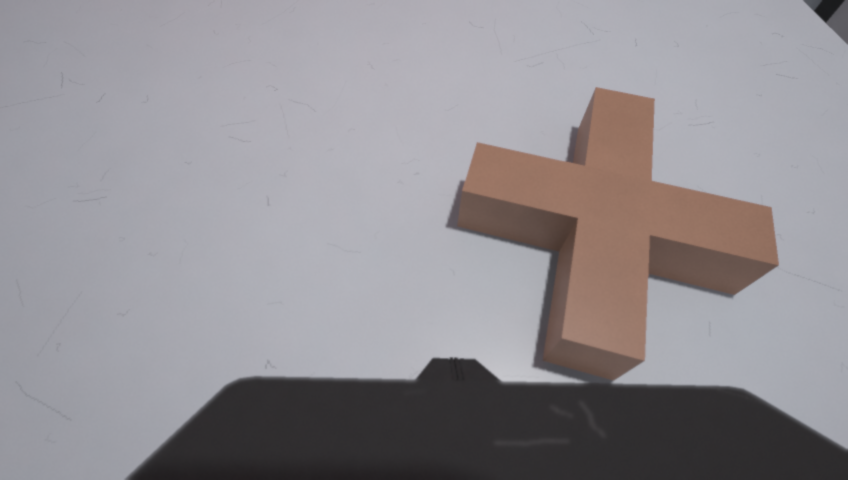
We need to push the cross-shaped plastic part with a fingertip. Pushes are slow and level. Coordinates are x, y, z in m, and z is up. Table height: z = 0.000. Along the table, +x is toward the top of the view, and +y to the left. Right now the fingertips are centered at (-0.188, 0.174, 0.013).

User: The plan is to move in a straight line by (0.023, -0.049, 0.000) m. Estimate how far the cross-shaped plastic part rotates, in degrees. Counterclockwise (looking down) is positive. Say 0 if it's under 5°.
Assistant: 22

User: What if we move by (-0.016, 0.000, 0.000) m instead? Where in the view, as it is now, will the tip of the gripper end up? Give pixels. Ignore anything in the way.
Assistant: (455, 424)
